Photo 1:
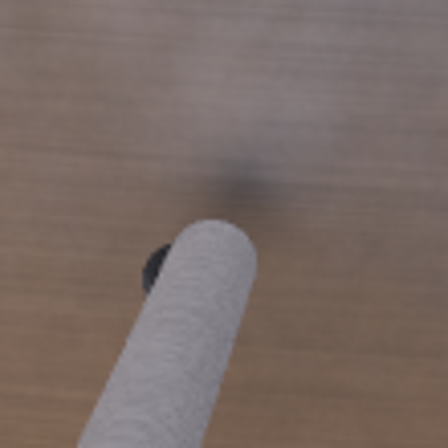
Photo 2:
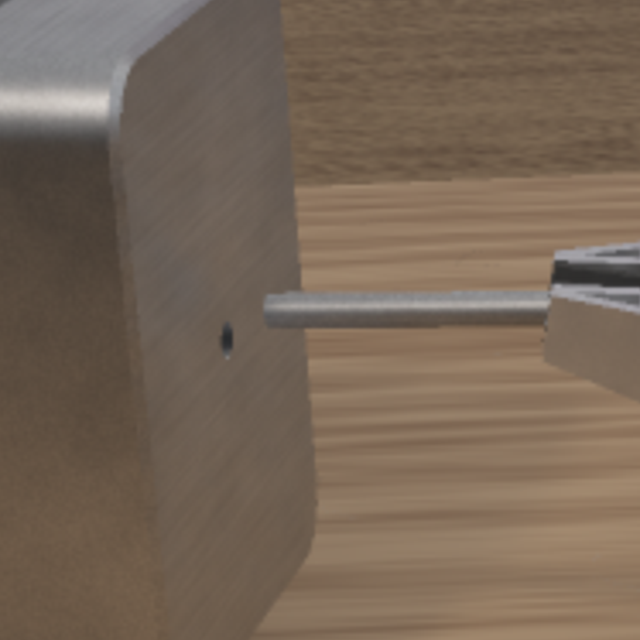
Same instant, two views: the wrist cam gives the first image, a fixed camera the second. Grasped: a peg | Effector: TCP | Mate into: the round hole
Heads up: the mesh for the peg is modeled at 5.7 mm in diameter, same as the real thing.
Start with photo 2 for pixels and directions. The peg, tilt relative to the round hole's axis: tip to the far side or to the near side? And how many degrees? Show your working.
If it were straight, the peg would be seen about 72° from end-on
It's seen about 71° from end-on
Its rear end leans 72 - 71 = 1° to the near side, so its tip points to the far side
So: Far side, 1°
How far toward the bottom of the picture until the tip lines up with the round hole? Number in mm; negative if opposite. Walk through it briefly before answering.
Tip at (269, 311), round hole at (227, 340)
Gap along the axis ≈ 6.9 mm
Pushed straight in, it lands at (229, 309)
Its miss has a component of 30.2 px toward the top of the picture
Scale that way ≈ 6.15 px/mm
Offset = 30.2 / 6.15 = 4.9 mm
So: 4.9
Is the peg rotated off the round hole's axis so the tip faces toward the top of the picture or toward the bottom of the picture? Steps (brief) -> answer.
Tip at (269, 311)
30 mm back along its center line: (445, 309)
If it were straight, that would be at (447, 317)
The difference has a component of 7.4 px toward the top of the picture
At about 6.26 px/mm, that's 7.4 / 6.26 = 1.2 mm
Its rear end leans asin(1.2 / 30) = 2° that way, so its tip points toward the bottom of the picture
So: Down
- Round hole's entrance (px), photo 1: (185, 281)
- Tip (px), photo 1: (213, 262)
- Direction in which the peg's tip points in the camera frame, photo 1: [0.21, -0.09, 0.97]
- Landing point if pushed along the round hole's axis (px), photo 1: (223, 225)
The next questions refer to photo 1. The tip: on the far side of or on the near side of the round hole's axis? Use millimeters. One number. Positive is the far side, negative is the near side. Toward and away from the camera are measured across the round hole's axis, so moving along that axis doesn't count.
-4.8
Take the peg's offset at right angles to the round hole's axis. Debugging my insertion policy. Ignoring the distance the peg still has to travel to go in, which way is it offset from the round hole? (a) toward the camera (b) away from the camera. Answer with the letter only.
a
